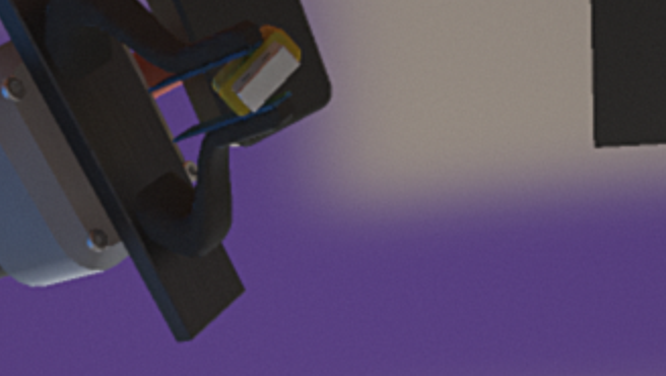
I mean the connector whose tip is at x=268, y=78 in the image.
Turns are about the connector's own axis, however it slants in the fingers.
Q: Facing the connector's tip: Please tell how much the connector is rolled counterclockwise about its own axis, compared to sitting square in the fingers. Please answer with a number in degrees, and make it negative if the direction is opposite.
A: +19
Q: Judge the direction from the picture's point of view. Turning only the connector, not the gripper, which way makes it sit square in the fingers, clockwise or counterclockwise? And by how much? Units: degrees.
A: clockwise, 19°
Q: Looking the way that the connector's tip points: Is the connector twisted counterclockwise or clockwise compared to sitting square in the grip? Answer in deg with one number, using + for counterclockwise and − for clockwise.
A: -19
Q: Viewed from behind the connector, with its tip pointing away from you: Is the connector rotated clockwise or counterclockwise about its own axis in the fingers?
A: clockwise
